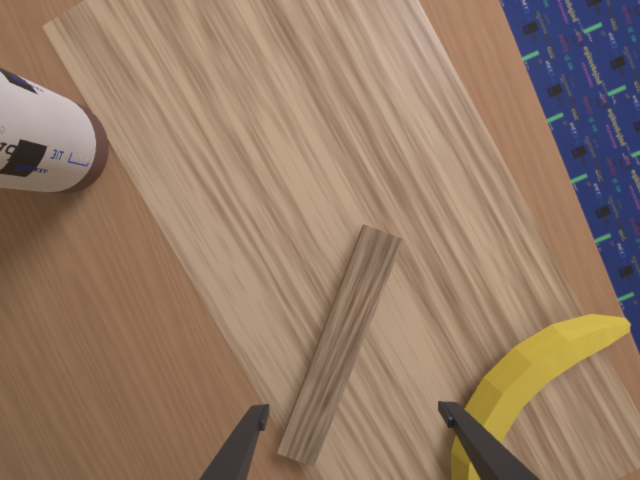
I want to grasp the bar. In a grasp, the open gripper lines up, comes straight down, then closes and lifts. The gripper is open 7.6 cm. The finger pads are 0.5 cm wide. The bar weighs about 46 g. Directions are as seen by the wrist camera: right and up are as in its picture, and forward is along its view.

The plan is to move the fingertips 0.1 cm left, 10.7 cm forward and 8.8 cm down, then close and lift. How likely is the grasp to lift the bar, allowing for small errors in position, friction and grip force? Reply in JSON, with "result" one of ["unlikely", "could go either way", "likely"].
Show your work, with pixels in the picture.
Open fingertips: (288, 457) and (389, 455)
Their height above the table: 0.7 cm
Way in: clear.
The fingers overlap it by 0.8 cm from their tips.
They only catch its edge, so the first finger pushes it aside.
Answer: {"result": "unlikely"}

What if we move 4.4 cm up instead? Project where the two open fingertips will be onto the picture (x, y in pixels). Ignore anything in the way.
(269, 310) and (437, 306)

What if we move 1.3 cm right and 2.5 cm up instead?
(297, 353) and (465, 350)

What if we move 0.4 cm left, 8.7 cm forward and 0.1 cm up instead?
(281, 348) and (390, 346)
